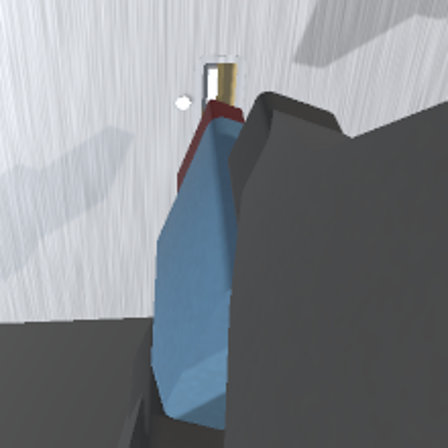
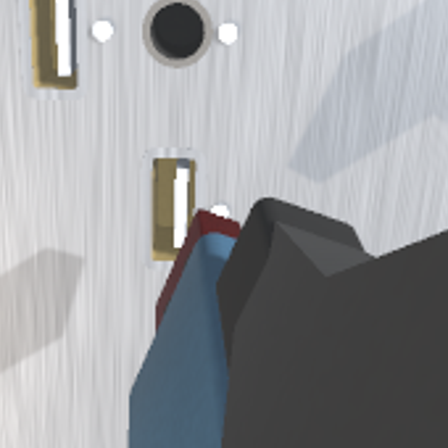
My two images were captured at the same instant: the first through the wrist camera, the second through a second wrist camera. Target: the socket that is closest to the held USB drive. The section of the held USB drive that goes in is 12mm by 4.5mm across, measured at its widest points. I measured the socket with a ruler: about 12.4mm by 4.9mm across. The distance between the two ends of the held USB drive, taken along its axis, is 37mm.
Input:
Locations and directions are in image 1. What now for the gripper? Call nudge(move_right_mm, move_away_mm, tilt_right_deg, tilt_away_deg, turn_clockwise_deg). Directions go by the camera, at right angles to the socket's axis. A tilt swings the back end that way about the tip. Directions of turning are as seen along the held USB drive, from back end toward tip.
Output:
nudge(2.5, 1.9, 2, 6, -20)
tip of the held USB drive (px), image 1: [208, 142]
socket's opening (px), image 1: [218, 101]
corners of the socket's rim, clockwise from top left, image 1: [203, 63], [237, 62], [232, 135], [200, 136]
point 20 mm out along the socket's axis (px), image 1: [238, 183]
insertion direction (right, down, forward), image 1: [-0.06, -0.57, 0.82]
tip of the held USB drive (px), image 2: [196, 265]
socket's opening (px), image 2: [172, 211]
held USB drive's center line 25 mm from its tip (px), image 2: [213, 427]
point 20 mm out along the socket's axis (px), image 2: [164, 281]
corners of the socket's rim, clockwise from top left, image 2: [152, 157], [196, 158], [192, 261], [150, 260]
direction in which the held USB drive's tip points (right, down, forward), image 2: [0.00, -0.49, 0.87]
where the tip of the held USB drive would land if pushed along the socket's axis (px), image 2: [197, 222]
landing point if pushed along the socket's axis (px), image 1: [199, 94]
